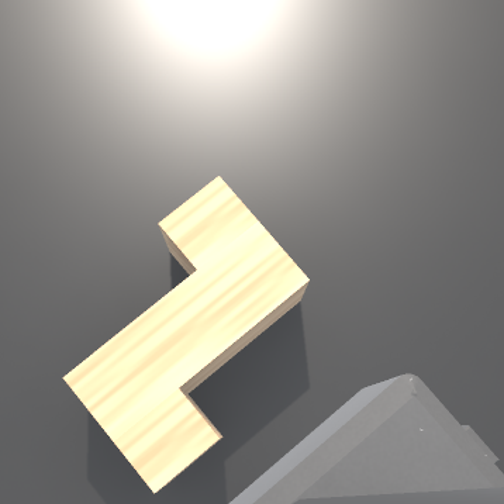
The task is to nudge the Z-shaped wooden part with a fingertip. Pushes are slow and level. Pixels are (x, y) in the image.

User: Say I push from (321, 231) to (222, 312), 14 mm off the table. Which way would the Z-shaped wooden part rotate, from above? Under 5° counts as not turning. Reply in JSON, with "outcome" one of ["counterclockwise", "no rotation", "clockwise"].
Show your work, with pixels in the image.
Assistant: In the image, it goes mostly left.
The center of mass is at (192, 335).
The push's line passes through the center of mass.
Pushing left, through the center of mass, slides it with almost no turn.
Answer: {"outcome": "no rotation"}
